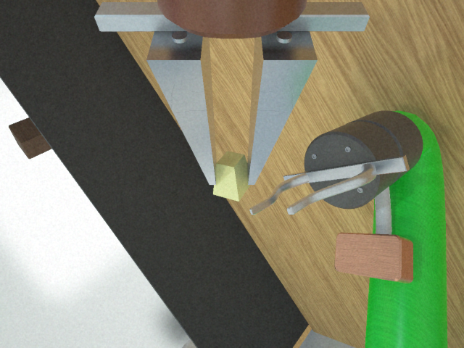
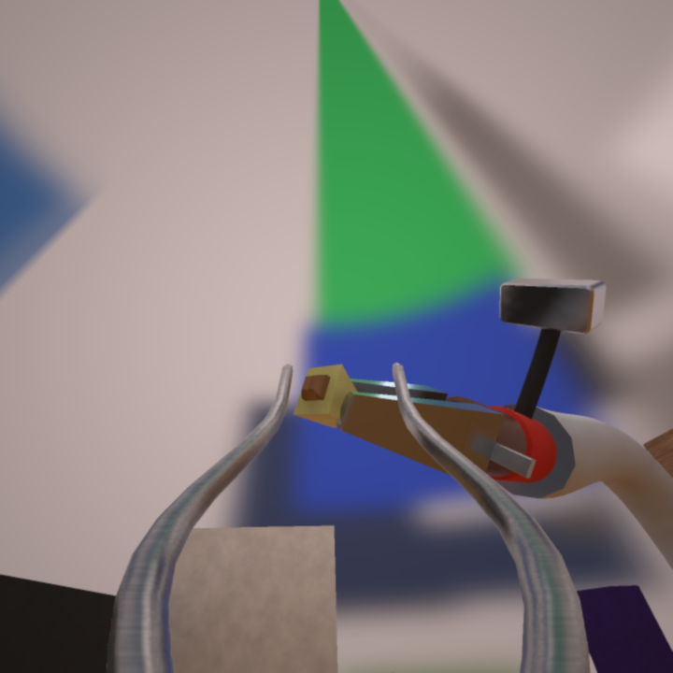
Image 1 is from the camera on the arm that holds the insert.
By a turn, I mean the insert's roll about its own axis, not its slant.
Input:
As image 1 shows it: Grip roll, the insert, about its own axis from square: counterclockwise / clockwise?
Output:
clockwise
